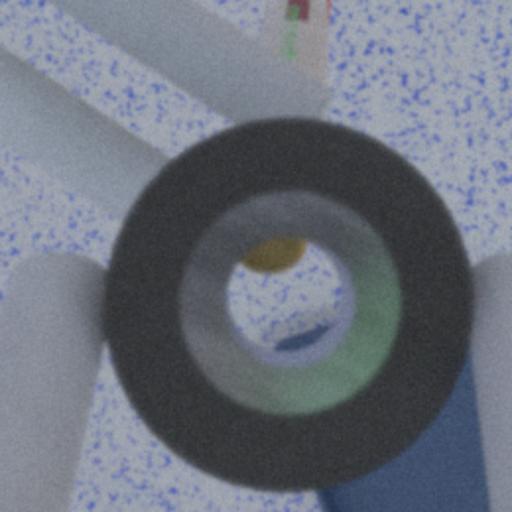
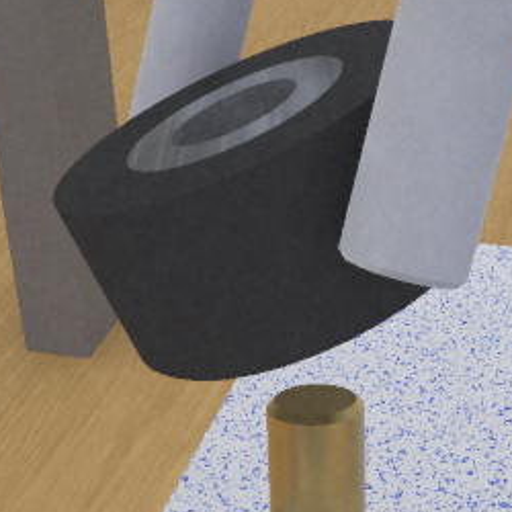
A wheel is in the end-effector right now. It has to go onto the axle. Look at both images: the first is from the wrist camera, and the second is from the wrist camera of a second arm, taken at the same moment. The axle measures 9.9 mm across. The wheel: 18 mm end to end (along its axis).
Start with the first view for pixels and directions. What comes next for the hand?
Tilt the wheel's rear end 24 degrees to the far side, pivoting on its leading end. Move the wheel 2.7 mm left. Then push it straight on.
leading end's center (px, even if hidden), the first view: (284, 294)
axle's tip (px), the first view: (267, 241)
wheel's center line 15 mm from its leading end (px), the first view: (289, 300)
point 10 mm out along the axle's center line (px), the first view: (263, 275)
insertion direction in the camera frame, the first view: [0.00, -0.27, 0.96]
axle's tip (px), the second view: (315, 398)
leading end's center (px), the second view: (311, 273)
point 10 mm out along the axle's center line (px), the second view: (312, 303)
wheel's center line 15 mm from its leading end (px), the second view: (247, 140)
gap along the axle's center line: 12.3 mm
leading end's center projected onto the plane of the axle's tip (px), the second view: (314, 388)
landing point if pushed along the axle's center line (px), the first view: (288, 251)
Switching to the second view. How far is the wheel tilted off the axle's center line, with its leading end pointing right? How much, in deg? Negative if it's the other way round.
23
